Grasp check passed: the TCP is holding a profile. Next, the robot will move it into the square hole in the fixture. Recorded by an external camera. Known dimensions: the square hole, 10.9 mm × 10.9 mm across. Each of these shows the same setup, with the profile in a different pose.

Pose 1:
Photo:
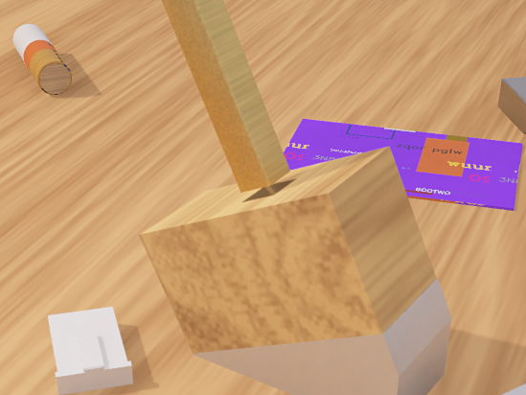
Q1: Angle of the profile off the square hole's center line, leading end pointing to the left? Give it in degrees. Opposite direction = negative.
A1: 0.0

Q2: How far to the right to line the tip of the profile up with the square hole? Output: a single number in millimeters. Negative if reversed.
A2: 0.0
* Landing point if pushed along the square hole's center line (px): (269, 190)
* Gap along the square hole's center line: 2.4 mm

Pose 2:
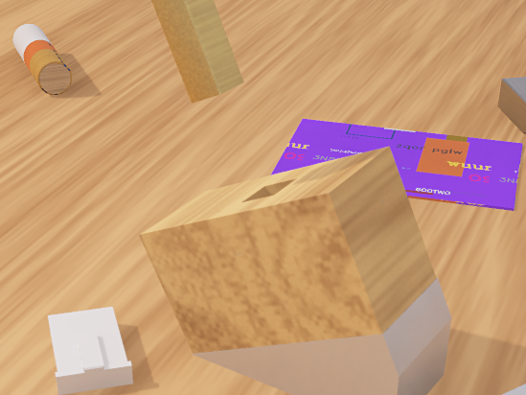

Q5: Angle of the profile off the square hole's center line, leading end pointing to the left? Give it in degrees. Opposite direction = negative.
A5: +1.3

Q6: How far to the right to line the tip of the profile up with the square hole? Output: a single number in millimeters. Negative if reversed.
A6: +2.7
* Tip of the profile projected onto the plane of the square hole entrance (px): (260, 196)
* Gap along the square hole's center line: 27.0 mm

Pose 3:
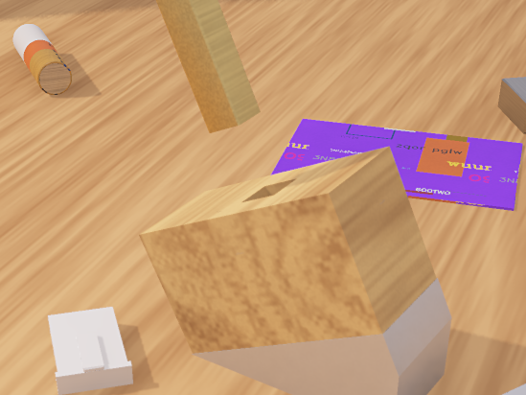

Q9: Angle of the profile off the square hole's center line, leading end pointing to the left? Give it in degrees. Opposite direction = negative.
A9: +0.7

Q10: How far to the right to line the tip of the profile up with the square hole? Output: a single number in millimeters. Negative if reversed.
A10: +1.5
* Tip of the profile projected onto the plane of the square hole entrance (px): (263, 194)
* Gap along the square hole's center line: 18.8 mm

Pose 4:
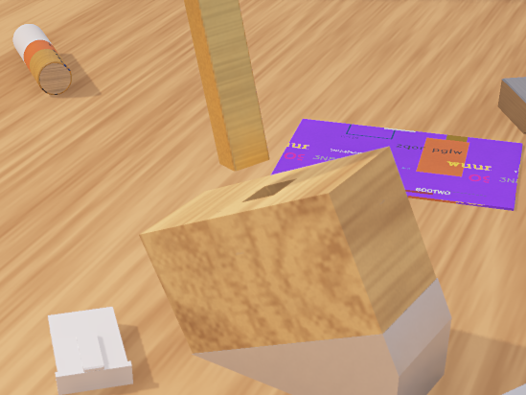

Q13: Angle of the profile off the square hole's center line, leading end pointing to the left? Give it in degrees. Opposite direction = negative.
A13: +10.1

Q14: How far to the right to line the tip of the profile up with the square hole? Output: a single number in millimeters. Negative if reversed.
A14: +3.0
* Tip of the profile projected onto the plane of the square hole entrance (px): (257, 192)
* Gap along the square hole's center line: 8.5 mm

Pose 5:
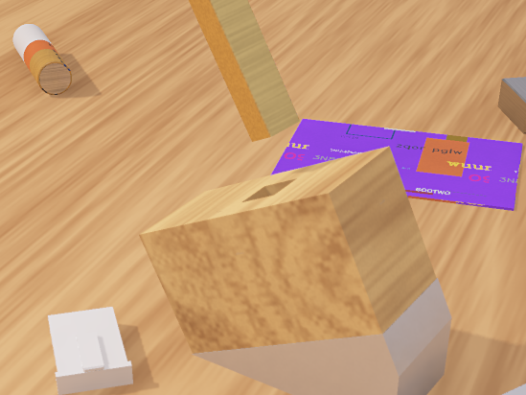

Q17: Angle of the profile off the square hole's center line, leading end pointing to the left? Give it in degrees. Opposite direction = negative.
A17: -2.4

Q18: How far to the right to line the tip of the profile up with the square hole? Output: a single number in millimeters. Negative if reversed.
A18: -7.0
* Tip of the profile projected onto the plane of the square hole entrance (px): (292, 174)
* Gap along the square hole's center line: 11.6 mm

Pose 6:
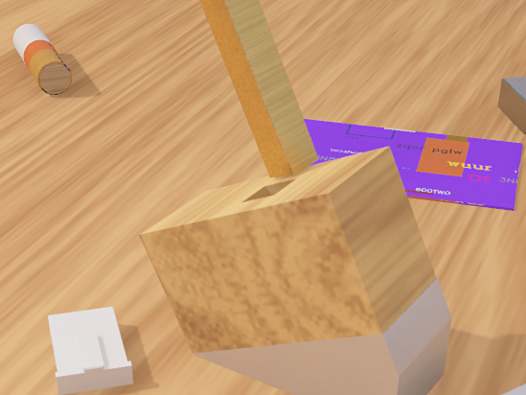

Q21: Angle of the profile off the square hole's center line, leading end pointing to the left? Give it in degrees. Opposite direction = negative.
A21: +0.2

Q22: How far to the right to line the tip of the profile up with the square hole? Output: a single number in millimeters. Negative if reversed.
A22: -8.0
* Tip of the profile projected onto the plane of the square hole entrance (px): (295, 171)
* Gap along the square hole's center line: 0.8 mm

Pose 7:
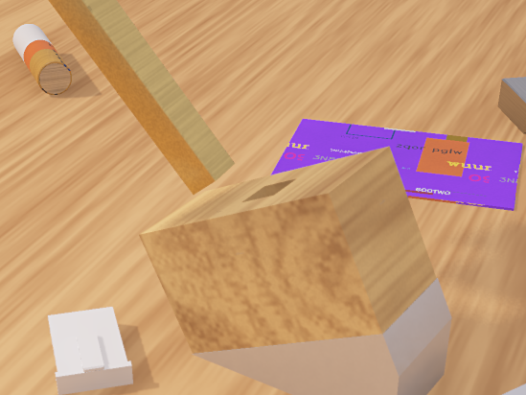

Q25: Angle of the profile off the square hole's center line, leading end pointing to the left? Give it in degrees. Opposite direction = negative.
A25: -13.8

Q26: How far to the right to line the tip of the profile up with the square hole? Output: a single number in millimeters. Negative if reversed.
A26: +11.8
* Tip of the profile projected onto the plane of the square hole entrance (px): (223, 200)
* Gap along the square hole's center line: 6.0 mm

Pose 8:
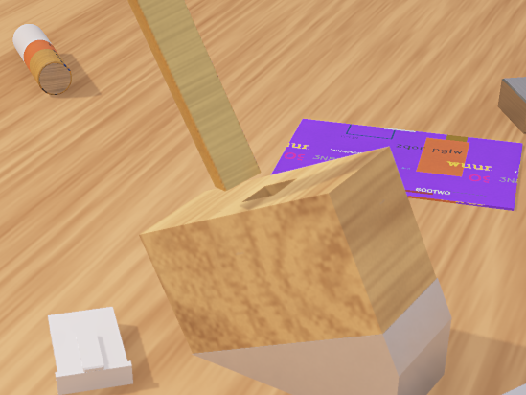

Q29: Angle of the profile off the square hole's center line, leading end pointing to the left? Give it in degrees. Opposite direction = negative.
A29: -2.2

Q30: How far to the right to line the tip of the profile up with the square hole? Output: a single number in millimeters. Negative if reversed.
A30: +6.1
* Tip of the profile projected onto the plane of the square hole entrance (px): (248, 204)
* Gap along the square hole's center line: 6.7 mm
